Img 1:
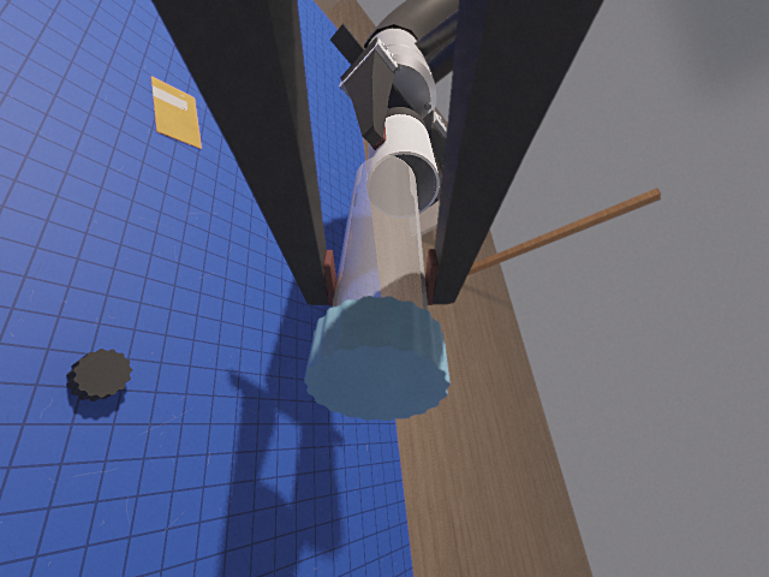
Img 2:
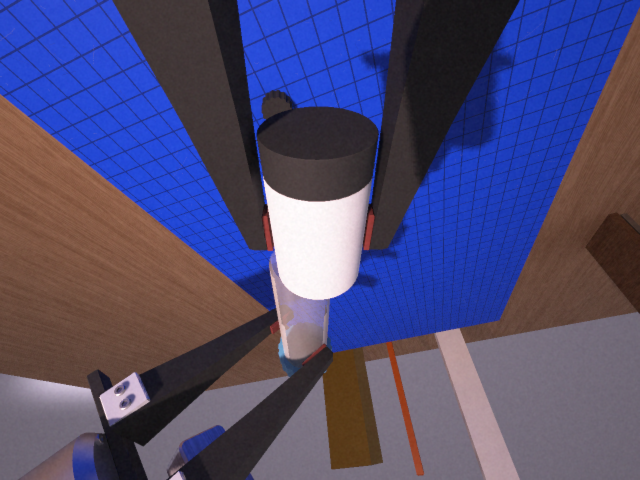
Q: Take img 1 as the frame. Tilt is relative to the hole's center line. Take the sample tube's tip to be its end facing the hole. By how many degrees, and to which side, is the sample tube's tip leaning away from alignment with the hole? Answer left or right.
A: 2 degrees, right

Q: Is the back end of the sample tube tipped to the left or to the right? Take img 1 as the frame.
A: left

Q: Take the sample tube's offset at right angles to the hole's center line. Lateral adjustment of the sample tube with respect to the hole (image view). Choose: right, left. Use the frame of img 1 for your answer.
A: Right

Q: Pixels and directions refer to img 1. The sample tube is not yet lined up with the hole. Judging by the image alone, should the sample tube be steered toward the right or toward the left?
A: Toward the right

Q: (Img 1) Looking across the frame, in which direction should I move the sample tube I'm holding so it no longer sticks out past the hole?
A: To the right.

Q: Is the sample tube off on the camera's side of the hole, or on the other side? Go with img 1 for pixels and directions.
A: the camera's side

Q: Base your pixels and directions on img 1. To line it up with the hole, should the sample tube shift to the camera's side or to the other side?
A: the other side

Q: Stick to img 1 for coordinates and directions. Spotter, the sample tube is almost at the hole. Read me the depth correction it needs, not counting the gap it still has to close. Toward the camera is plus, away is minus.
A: -3.3 mm
